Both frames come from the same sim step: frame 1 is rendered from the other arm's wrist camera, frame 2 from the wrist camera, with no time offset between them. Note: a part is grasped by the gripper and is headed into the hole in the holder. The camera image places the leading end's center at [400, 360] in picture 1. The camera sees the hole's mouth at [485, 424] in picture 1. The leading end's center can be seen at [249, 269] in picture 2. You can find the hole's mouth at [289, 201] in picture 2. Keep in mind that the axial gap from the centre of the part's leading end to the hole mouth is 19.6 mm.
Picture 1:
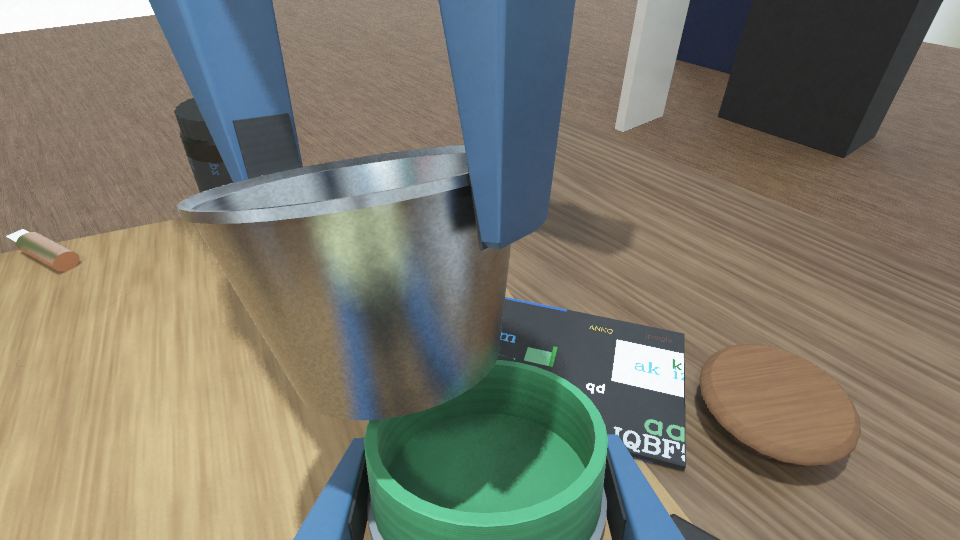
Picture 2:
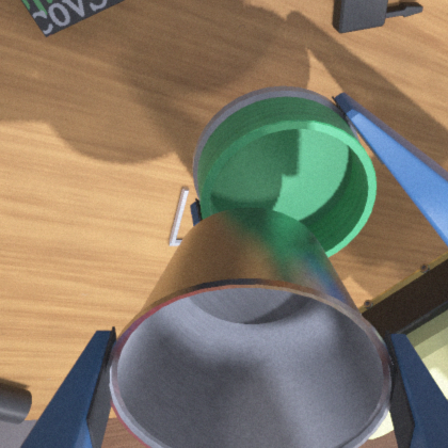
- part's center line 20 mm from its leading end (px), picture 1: [384, 285]
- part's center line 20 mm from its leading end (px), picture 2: [249, 314]
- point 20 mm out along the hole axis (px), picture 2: [302, 235]
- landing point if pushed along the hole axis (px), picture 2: [242, 233]
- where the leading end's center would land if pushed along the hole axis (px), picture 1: [406, 424]

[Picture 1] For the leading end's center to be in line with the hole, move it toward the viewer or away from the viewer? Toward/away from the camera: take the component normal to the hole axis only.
toward

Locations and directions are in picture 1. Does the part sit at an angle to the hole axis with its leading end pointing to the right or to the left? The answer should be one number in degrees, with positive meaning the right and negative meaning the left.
6

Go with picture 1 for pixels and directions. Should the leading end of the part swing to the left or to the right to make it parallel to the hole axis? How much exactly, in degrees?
6° left

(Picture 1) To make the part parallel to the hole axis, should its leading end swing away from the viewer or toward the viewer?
away

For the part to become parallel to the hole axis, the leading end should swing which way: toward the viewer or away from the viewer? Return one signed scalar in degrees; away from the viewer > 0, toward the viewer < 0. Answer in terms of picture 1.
5

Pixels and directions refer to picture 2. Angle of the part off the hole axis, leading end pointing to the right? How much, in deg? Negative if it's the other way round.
8

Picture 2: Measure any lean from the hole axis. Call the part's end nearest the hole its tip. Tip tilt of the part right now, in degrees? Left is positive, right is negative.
-8°
